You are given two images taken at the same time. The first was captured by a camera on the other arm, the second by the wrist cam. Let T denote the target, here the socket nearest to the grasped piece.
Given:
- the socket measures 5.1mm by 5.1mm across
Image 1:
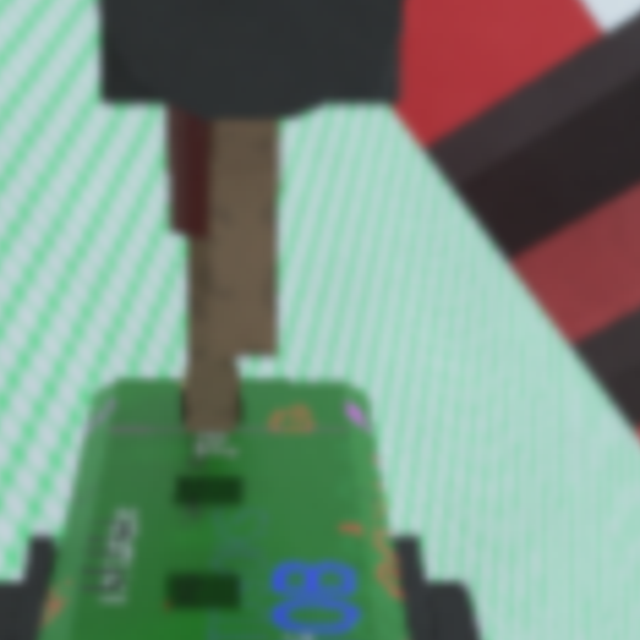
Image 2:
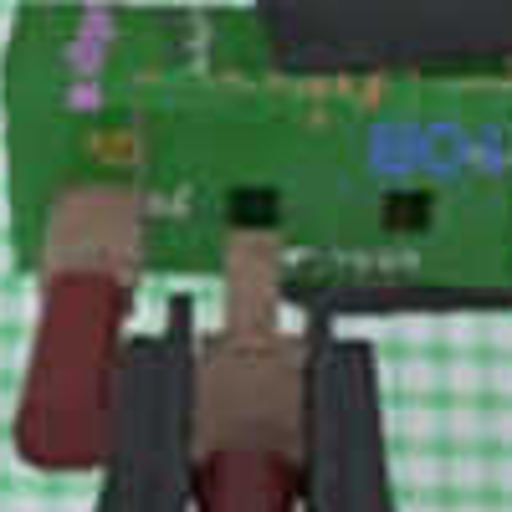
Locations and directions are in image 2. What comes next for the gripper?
Move the grasped piece 3 mm to the far side. Then slide it straight in.
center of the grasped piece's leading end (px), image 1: (244, 347)
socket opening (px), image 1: (207, 491)
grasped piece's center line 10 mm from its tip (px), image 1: (244, 213)
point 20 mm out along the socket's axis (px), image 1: (207, 234)
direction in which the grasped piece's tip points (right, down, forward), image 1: [0.00, 0.92, 0.40]
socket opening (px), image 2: (254, 208)
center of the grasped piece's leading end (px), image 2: (251, 253)
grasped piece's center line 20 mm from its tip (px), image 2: (248, 394)
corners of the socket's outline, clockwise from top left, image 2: (228, 185), (280, 186), (279, 230), (227, 228)
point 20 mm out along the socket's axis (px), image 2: (251, 333)
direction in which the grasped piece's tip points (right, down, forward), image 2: [0.01, -0.55, 0.83]
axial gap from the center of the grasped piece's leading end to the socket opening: 12 mm
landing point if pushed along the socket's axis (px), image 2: (253, 185)
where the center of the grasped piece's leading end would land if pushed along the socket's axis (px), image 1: (242, 491)
